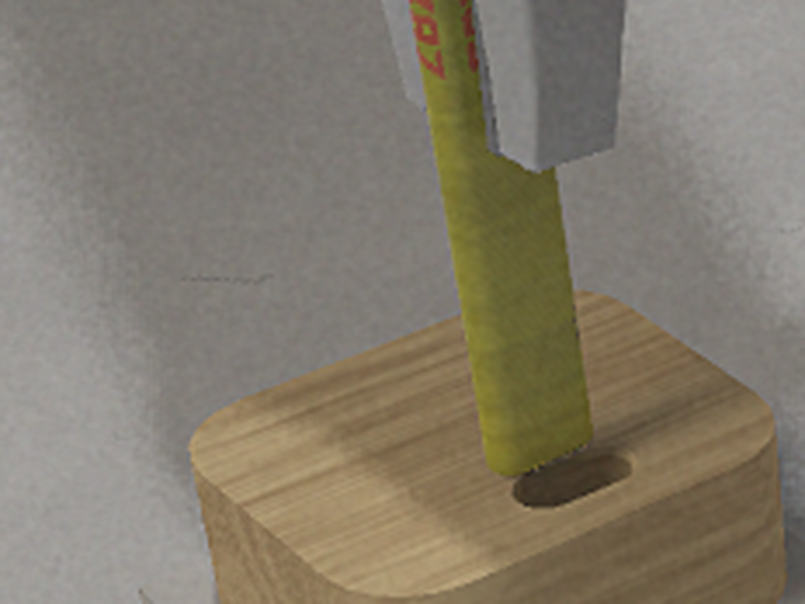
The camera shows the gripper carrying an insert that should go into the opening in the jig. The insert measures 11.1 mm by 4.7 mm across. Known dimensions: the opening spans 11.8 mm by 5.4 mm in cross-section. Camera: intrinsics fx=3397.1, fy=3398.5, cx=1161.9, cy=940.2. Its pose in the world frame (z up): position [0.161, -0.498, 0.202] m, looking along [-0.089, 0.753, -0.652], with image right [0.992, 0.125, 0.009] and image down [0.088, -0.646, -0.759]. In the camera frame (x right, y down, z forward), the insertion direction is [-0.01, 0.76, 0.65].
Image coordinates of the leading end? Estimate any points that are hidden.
(541,454)
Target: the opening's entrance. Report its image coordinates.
(575,477)
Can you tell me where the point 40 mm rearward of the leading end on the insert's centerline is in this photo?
(481,67)
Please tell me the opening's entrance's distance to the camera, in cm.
32.8 cm
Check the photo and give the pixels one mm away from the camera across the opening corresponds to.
5.8
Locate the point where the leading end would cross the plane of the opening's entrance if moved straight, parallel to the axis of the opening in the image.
(543,469)
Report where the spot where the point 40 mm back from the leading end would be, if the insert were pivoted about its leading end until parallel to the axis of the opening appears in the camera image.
(490,60)
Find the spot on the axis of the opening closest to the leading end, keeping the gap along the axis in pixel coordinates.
(573,461)
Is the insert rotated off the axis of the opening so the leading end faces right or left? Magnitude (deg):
Right, 1°
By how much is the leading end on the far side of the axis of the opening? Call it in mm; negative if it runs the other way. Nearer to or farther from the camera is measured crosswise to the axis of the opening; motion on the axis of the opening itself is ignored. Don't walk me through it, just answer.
1.9
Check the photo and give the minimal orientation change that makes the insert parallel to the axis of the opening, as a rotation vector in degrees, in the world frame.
[-2, 1, 0]
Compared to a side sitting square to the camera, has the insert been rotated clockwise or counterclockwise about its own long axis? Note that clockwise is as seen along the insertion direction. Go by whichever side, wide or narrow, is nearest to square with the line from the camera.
Counterclockwise
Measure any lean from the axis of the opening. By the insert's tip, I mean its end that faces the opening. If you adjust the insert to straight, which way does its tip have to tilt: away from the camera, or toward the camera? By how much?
Toward the camera, 2 degrees
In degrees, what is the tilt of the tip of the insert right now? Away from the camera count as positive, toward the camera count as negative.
+2°
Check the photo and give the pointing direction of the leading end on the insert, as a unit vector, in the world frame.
[0.01, 0.03, -1.00]
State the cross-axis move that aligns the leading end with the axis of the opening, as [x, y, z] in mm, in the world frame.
[3.3, -0.8, 0.0]
